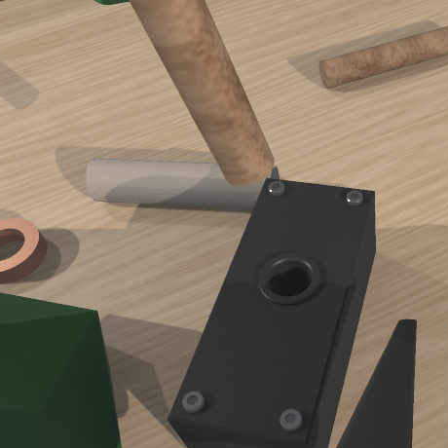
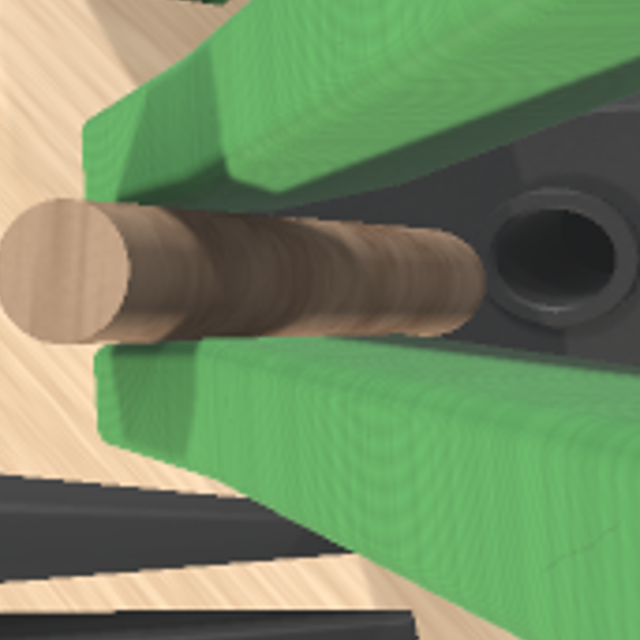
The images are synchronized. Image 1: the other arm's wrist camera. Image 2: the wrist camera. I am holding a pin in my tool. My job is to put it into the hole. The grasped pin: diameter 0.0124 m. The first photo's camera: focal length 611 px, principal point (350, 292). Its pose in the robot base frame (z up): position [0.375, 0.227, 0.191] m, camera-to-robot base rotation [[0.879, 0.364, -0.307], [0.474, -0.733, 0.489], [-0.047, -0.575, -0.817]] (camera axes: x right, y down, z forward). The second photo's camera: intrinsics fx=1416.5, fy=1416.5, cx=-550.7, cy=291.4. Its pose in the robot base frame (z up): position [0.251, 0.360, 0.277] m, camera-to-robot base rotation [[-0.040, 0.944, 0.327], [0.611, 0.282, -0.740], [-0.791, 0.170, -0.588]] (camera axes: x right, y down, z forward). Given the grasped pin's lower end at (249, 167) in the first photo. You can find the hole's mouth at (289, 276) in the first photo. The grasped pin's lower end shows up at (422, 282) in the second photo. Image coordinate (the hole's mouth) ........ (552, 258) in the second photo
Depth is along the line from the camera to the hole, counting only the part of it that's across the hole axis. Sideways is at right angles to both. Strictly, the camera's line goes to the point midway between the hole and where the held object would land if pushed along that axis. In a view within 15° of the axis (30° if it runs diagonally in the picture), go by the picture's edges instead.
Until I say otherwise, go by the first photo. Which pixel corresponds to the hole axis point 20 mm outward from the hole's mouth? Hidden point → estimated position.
(279, 232)
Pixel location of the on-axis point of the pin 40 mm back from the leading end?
(171, 8)
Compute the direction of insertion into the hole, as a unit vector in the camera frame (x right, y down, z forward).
[0.05, 0.58, 0.82]
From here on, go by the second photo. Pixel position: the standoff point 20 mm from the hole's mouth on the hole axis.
(499, 283)
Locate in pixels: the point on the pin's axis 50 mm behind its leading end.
(201, 275)
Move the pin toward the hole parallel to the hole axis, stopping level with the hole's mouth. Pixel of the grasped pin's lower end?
(547, 229)
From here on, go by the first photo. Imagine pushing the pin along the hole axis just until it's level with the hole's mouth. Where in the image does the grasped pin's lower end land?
(276, 276)
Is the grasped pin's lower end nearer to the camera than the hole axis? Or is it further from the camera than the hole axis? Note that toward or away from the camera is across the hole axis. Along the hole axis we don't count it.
further
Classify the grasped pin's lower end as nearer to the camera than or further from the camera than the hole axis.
further
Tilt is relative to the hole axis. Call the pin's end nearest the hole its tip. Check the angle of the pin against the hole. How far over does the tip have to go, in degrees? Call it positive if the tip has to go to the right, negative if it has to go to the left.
-9.9°
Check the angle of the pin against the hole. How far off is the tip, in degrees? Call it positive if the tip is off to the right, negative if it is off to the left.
+9.9°
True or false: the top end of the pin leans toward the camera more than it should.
False
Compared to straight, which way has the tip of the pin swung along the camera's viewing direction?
Toward the camera
